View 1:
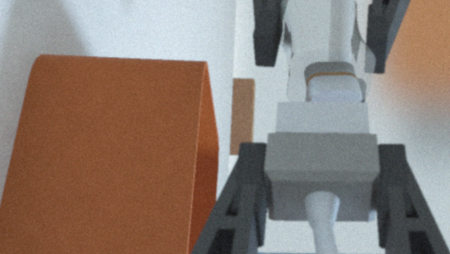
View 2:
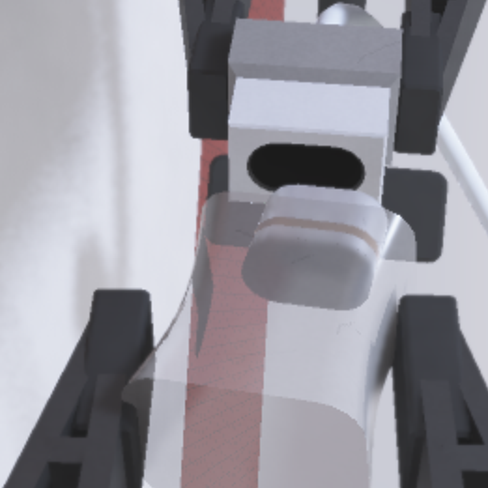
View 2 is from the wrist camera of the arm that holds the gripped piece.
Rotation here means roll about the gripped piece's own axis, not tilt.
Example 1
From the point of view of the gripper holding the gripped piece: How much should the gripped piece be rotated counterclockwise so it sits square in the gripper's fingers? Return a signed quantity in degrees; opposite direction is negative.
-6.0
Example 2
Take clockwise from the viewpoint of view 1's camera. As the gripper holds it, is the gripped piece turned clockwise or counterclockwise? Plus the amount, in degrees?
Clockwise, 6.0°
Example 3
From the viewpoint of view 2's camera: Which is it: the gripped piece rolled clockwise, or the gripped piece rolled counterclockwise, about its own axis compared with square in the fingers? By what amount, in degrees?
Counterclockwise, 6.0°
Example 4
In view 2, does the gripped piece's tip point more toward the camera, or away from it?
Away
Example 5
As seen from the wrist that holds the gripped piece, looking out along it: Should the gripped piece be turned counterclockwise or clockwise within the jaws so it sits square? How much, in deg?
Clockwise, 6.0°
